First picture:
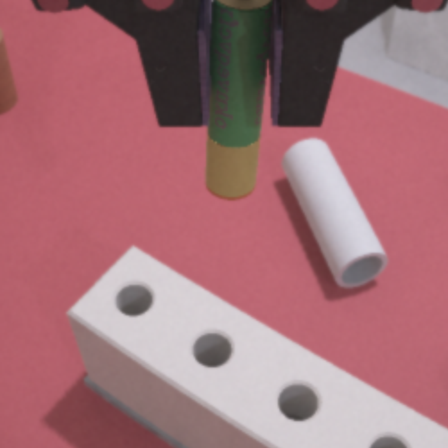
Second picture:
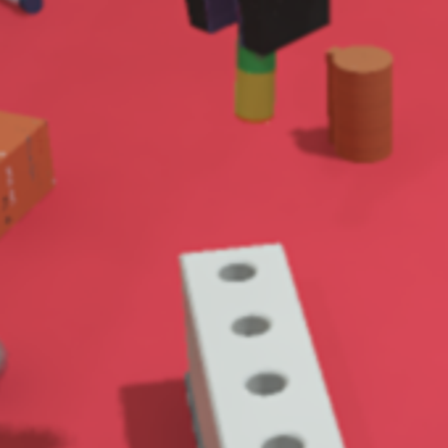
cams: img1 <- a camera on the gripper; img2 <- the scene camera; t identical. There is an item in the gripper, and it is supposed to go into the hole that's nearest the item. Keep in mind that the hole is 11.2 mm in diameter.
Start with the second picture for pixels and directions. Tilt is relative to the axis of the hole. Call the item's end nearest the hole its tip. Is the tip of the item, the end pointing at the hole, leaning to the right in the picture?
No
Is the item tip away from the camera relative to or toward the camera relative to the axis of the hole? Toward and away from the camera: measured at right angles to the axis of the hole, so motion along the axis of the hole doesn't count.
toward
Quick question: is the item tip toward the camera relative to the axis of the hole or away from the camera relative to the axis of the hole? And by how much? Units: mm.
toward, 2.0 mm
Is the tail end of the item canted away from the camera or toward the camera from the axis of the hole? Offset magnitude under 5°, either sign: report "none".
none
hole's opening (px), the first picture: (212, 348)
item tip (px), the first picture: (230, 183)
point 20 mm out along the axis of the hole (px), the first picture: (211, 312)
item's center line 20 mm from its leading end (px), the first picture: (235, 107)
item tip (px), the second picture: (254, 115)
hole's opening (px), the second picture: (250, 323)
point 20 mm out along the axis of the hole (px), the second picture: (247, 264)
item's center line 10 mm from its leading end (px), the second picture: (255, 81)
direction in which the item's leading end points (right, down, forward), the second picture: [-0.11, 0.84, 0.53]
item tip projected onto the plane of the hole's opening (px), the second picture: (265, 327)
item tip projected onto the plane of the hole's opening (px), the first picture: (227, 343)
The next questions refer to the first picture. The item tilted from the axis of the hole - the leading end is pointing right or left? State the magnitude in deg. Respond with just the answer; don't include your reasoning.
left, 2°
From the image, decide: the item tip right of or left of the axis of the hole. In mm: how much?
right, 4.2 mm
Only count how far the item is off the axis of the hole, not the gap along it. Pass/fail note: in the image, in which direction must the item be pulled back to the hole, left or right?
Left
